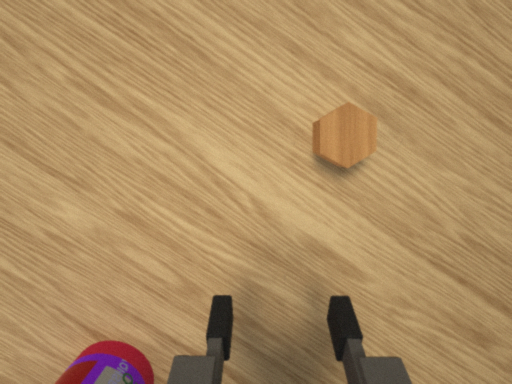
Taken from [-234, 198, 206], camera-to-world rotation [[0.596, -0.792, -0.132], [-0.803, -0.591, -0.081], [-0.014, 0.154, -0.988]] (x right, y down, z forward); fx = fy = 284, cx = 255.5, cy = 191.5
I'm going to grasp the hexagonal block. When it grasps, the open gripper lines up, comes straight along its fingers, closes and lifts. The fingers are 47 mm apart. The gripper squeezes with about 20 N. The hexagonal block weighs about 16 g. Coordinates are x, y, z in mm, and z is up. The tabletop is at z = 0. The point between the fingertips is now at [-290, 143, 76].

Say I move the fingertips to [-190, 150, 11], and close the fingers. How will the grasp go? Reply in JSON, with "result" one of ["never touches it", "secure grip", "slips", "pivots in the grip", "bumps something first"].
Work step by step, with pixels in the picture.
Open fingertips: [320, 137] and [391, 136]
Their height above the table: 11 mm
Way in: a finger hits the hexagonal block at [324, 155].
Answer: {"result": "bumps something first"}

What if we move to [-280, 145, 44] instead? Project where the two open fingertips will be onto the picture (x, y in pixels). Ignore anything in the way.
[245, 263] and [323, 263]

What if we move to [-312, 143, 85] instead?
[204, 351] and [304, 352]
